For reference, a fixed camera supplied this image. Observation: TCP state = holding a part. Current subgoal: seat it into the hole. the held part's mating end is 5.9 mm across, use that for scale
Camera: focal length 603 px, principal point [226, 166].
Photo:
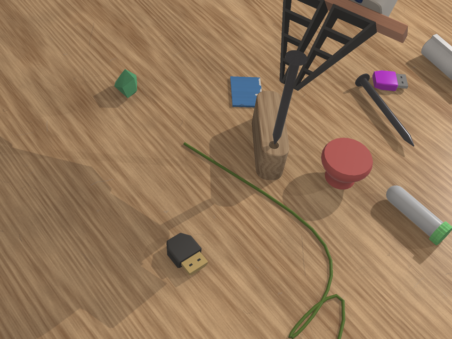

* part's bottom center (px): [274, 143]
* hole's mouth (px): [273, 144]
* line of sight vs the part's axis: 44 degrees
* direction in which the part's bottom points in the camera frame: [-0.11, 0.65, 0.75]
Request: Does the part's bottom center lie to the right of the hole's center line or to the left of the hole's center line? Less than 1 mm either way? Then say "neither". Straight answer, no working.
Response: neither
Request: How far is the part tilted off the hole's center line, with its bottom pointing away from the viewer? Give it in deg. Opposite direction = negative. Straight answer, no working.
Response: -3
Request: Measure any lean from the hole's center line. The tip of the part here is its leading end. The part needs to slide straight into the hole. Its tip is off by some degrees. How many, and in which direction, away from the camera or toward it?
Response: 3 degrees, toward the camera.
